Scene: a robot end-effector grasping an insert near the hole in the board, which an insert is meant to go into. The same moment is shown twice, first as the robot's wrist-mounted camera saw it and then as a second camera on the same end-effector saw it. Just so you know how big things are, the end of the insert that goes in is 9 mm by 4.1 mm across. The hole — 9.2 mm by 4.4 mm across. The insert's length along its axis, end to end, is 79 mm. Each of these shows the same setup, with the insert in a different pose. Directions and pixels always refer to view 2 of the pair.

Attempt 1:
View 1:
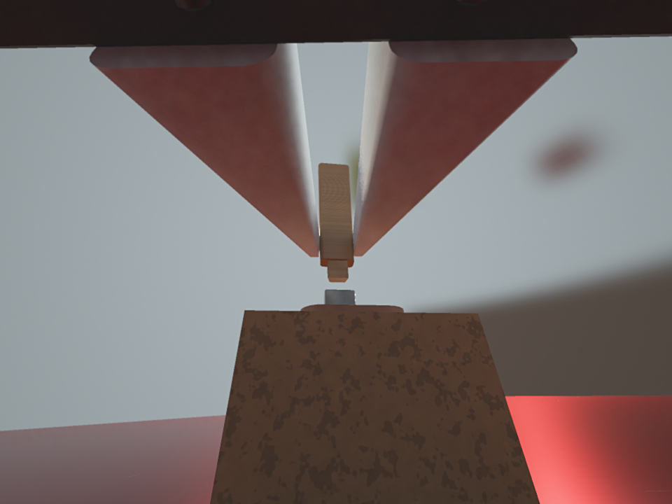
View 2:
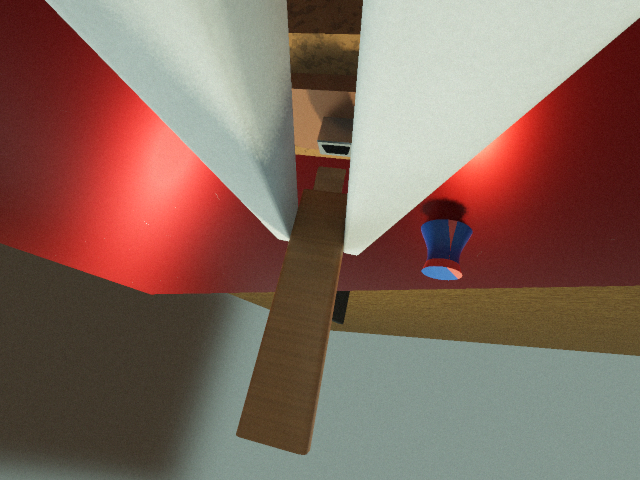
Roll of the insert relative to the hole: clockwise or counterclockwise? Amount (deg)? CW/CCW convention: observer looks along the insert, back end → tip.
0 degrees
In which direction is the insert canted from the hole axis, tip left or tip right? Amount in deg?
left, 1 degree
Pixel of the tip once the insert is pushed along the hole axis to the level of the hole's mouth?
(336, 154)

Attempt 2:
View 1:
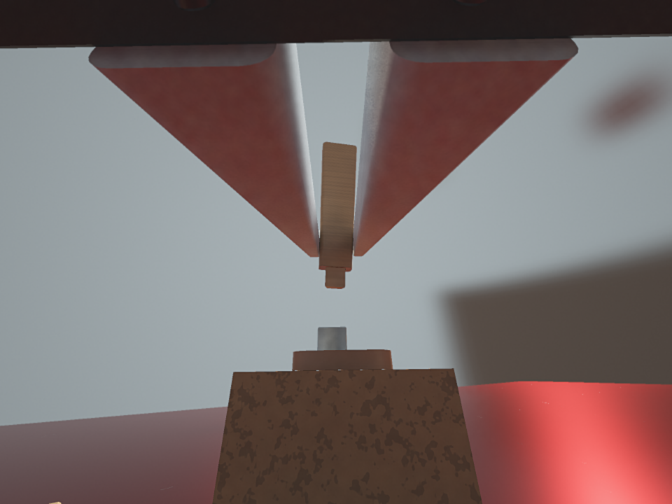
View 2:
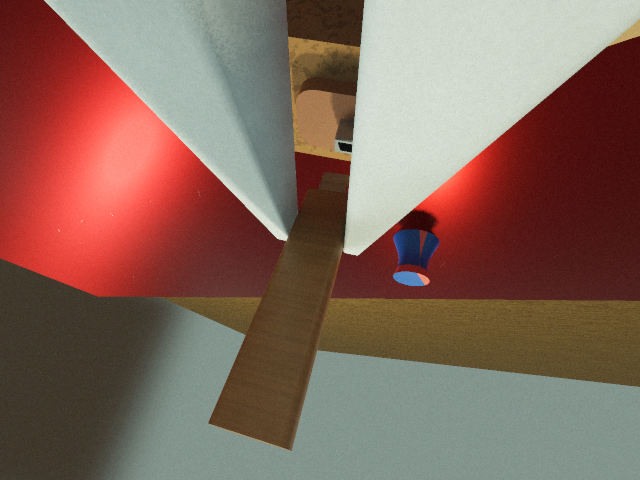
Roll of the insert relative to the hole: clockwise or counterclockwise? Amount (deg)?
counterclockwise, 8 degrees
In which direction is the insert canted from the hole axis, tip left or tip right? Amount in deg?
right, 3 degrees
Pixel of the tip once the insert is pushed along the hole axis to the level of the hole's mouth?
(347, 139)

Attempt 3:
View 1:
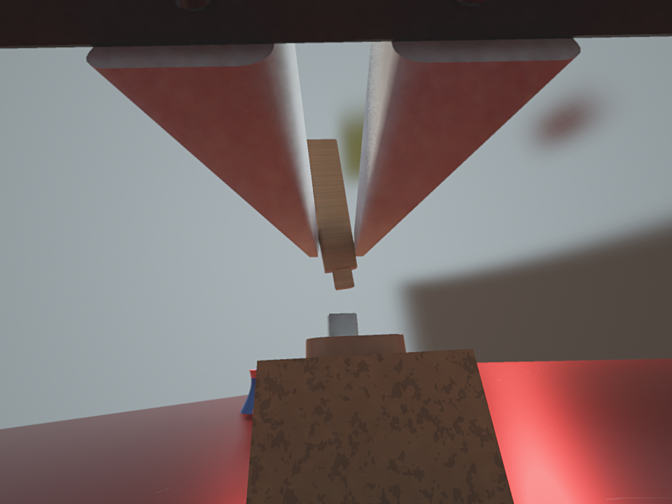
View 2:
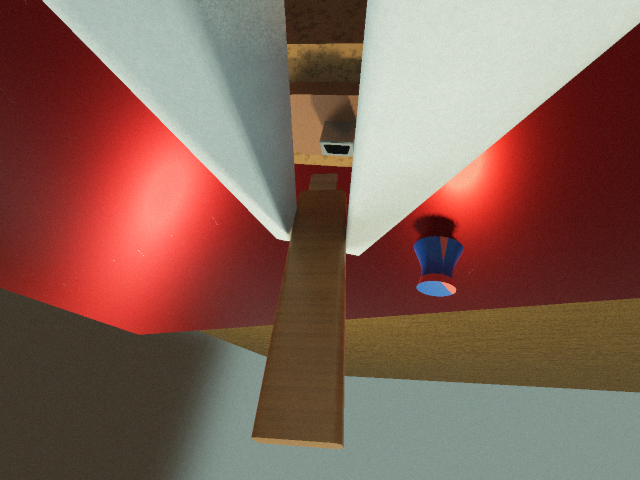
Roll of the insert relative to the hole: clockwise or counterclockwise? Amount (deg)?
counterclockwise, 1 degree
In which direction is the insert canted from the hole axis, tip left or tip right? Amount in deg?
left, 5 degrees
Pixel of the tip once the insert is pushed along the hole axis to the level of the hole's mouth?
(331, 152)

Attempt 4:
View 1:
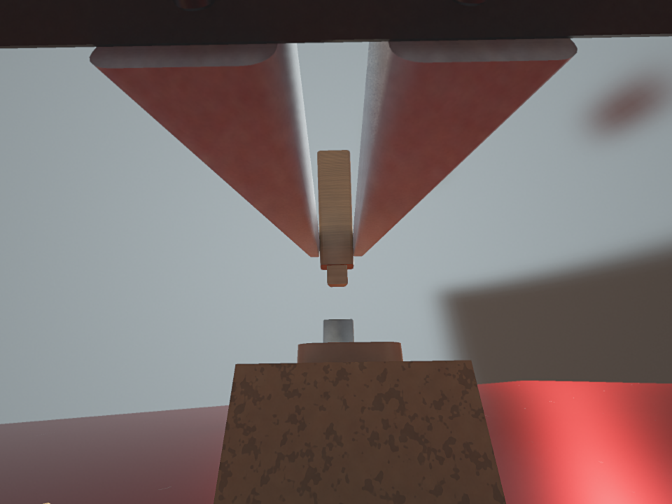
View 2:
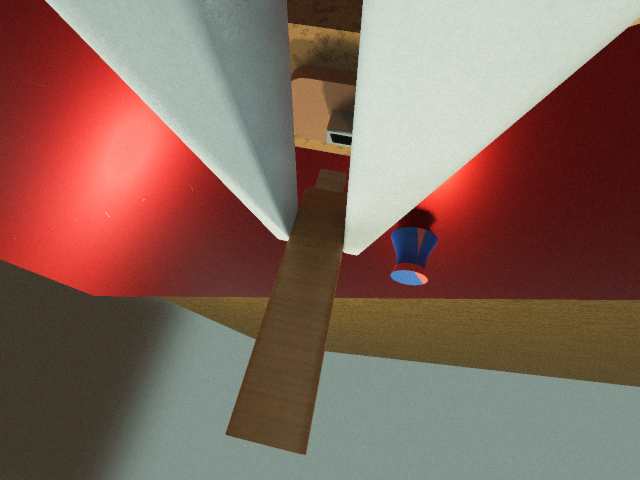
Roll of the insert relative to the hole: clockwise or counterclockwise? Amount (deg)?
0 degrees
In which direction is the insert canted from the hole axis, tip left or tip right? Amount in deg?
left, 1 degree
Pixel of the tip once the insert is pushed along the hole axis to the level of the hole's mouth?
(342, 139)

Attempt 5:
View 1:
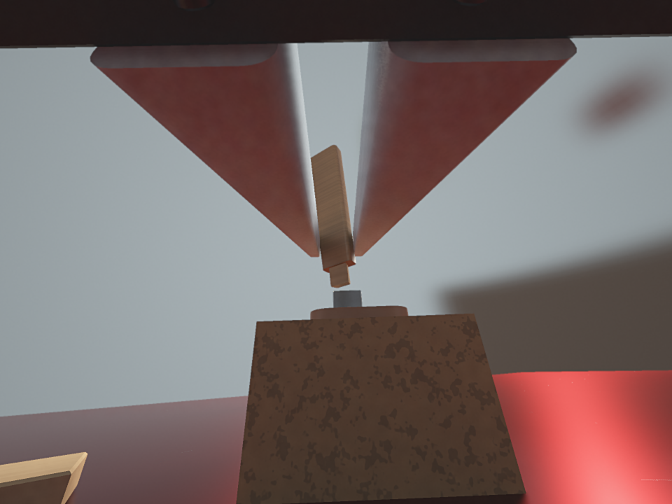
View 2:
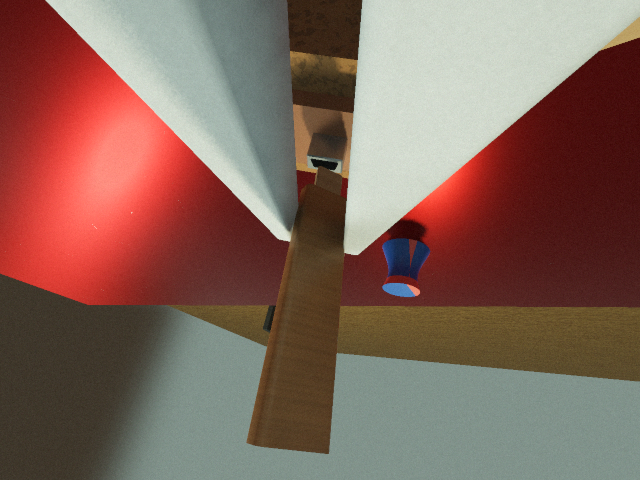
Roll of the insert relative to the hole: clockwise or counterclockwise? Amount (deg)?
clockwise, 30 degrees
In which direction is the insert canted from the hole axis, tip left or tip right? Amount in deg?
left, 5 degrees
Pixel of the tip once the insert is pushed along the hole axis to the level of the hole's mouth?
(330, 165)
